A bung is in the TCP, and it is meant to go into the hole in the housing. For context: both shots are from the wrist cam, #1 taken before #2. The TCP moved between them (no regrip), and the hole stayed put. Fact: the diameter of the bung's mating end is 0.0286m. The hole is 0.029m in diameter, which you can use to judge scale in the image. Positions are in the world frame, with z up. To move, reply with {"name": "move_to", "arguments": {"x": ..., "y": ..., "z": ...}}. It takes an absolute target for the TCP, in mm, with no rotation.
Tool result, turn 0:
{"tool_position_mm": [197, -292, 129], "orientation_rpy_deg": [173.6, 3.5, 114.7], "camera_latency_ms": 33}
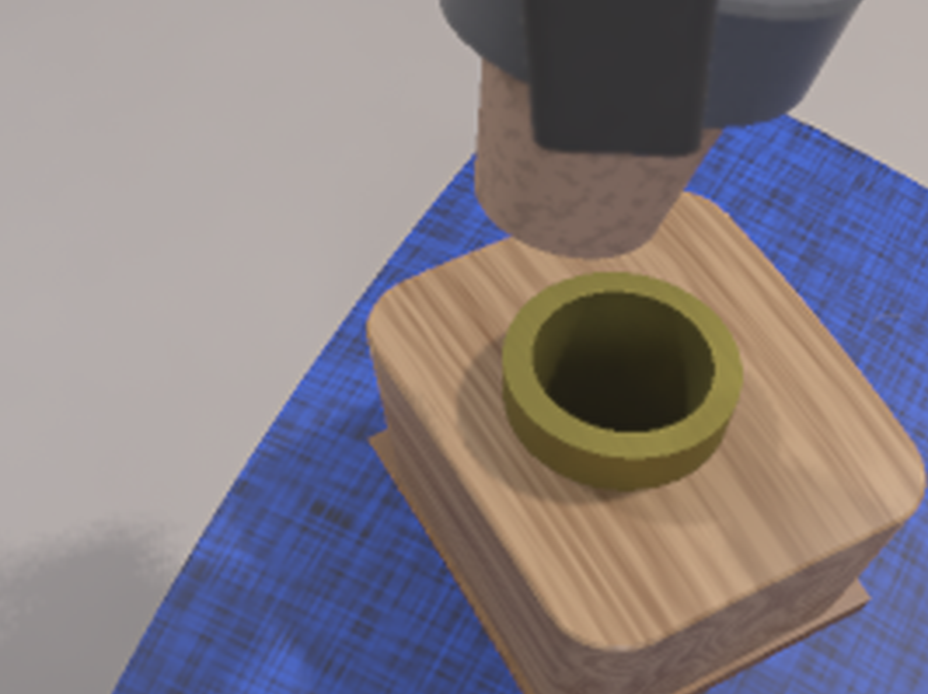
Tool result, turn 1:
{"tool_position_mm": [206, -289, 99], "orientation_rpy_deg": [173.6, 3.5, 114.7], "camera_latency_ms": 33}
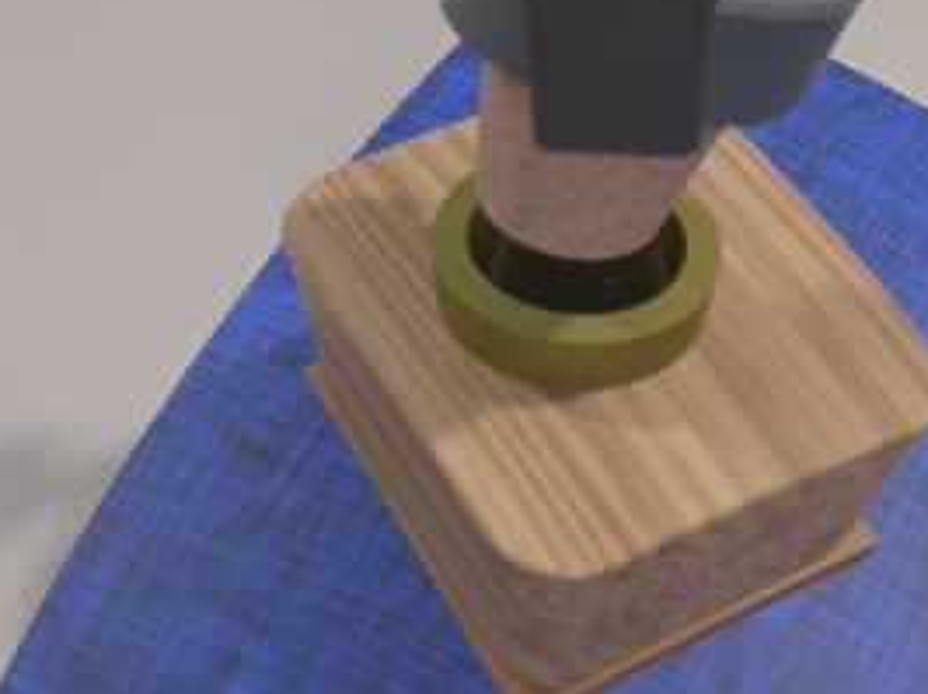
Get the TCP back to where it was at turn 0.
{"name": "move_to", "arguments": {"x": 197, "y": -292, "z": 129}}
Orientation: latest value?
[173.6, 3.5, 114.7]
